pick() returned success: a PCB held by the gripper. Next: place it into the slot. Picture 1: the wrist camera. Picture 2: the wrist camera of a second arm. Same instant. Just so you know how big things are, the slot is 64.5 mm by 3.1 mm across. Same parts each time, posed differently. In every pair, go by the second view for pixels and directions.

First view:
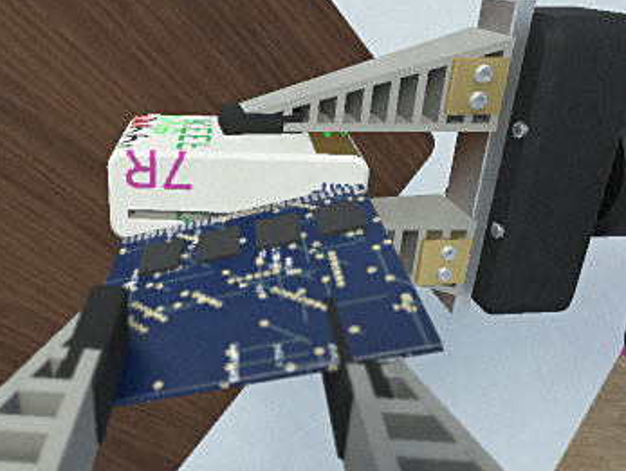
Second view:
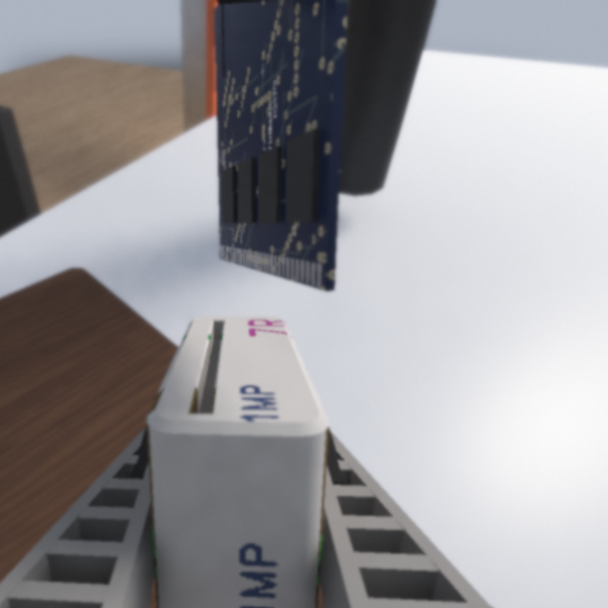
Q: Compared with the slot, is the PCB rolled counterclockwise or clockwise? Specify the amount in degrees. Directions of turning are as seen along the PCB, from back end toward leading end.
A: 17° counterclockwise
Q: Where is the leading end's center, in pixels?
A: (259, 270)
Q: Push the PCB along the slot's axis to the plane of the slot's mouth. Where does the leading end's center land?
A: (258, 351)

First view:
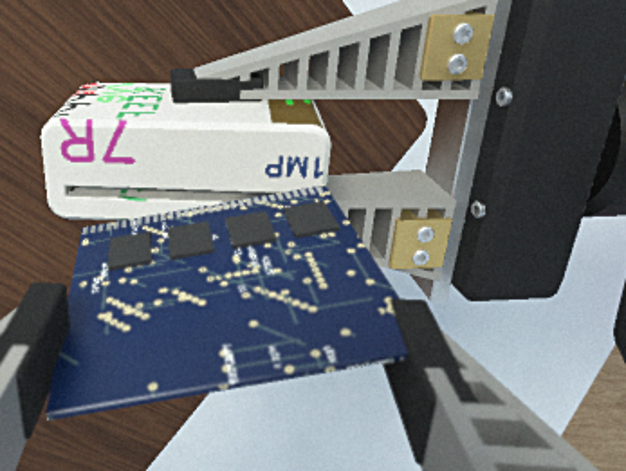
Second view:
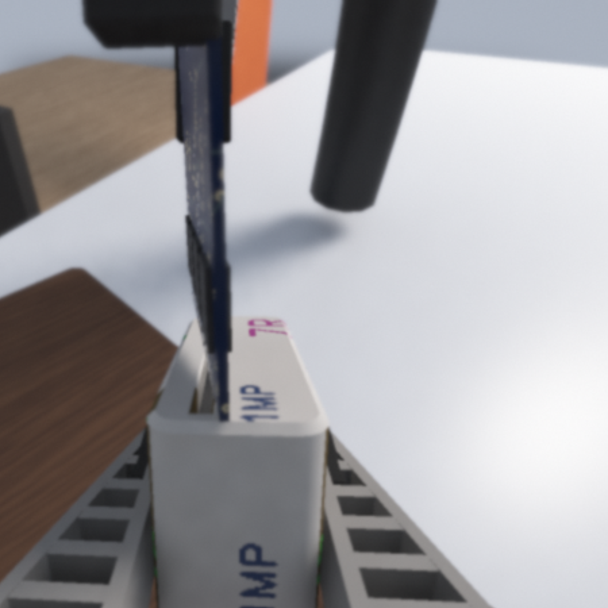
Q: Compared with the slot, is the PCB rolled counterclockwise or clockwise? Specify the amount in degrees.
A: 9° counterclockwise
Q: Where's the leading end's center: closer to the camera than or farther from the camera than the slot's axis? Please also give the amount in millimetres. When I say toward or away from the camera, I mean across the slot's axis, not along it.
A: 4.9 mm closer
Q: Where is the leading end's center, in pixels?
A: (205, 338)
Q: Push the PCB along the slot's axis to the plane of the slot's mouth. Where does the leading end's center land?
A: (205, 358)

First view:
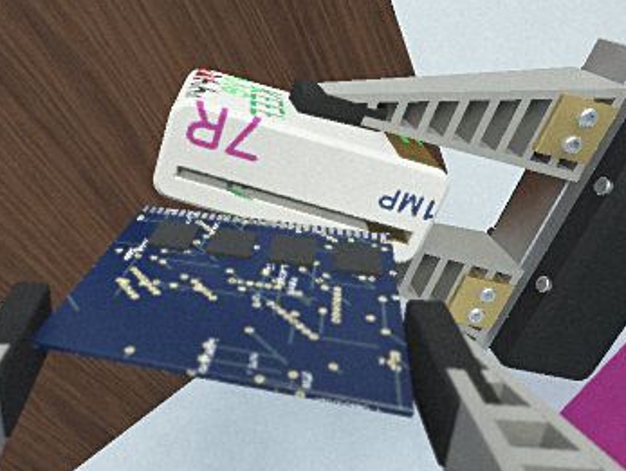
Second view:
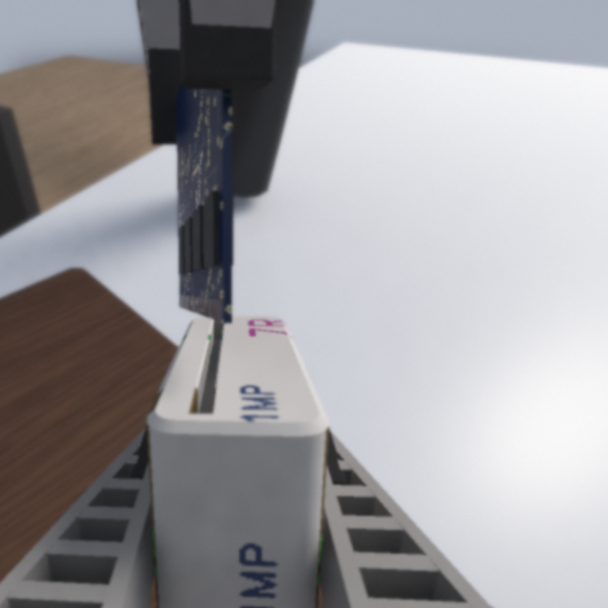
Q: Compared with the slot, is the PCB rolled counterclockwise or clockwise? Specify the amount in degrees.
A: 15° counterclockwise
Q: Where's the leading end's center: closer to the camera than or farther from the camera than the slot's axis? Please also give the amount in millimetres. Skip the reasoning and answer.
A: 7.9 mm farther
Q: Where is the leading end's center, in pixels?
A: (198, 313)
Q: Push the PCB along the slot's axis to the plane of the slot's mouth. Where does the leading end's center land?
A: (198, 342)
